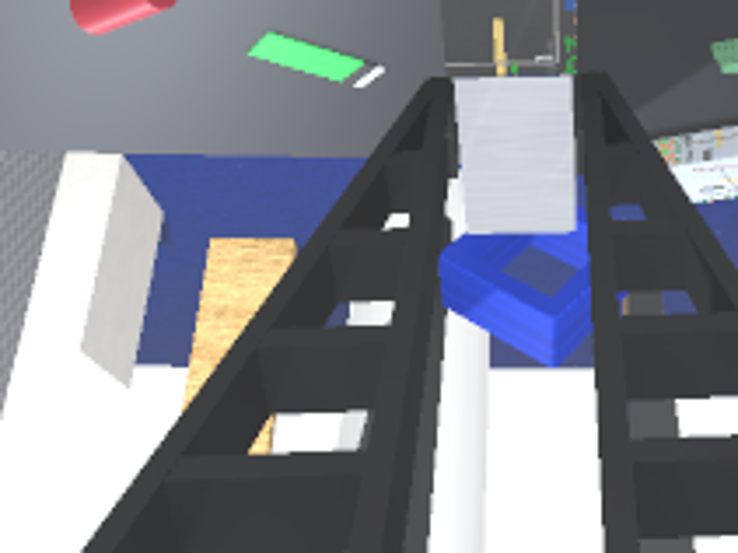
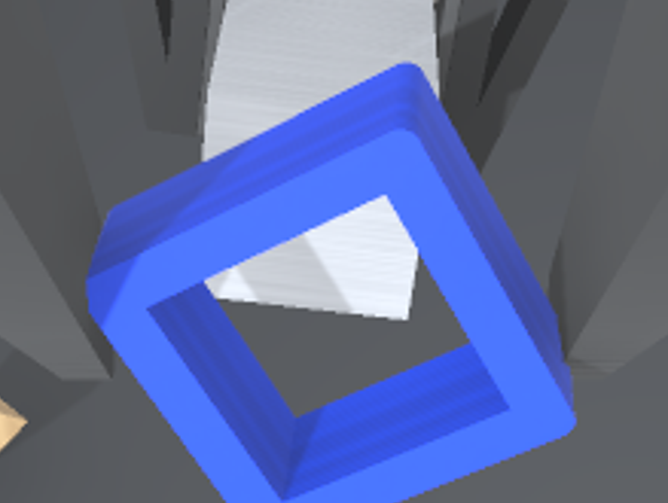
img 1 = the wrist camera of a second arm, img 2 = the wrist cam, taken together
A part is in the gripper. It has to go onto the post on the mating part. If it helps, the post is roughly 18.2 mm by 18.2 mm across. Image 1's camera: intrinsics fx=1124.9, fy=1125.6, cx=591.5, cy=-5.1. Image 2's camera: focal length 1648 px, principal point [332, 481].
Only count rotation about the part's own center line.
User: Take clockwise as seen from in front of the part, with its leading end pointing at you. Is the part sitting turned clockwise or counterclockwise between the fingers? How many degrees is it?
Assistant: Clockwise, 29°
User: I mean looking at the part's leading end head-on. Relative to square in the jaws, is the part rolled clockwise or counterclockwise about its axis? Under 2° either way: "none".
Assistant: Clockwise
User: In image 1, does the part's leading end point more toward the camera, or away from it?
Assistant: Toward
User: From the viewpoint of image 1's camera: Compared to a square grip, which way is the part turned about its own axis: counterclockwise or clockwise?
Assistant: Clockwise
